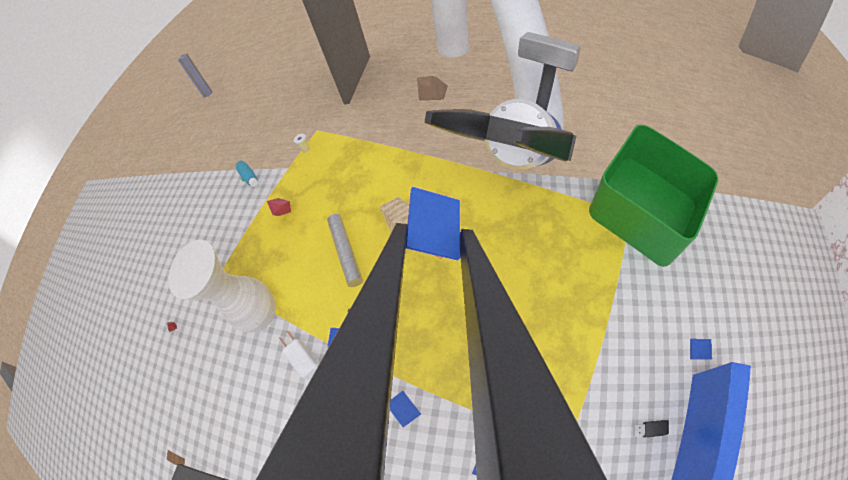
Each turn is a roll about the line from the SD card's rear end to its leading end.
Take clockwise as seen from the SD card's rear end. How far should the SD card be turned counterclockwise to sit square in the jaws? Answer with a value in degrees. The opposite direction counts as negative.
17

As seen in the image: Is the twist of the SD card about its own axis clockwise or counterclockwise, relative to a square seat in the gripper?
clockwise

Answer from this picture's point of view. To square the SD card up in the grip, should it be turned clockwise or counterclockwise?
counterclockwise

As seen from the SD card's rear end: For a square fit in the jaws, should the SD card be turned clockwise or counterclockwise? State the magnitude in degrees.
counterclockwise, 17°
